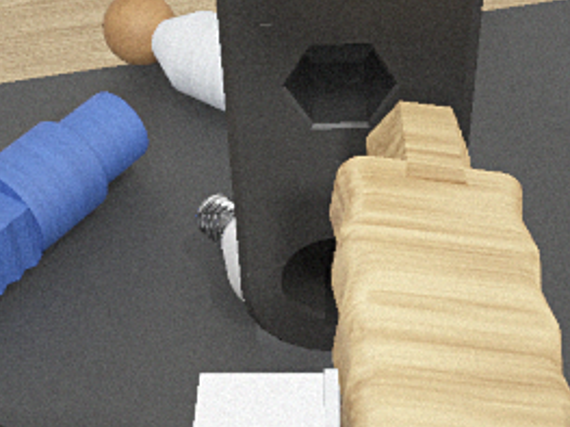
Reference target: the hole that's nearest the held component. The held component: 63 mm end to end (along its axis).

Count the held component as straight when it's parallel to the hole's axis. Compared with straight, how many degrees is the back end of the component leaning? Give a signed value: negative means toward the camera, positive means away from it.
-10°
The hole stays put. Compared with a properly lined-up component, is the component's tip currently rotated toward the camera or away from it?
The tip is rotated 10° away from the camera.
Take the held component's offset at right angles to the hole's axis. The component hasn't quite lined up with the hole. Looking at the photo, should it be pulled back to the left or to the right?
It should be pulled back to the left.
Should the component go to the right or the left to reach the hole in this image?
The left
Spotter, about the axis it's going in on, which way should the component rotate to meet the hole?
Counterclockwise
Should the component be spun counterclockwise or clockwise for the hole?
Counterclockwise
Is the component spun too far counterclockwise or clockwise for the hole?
Clockwise
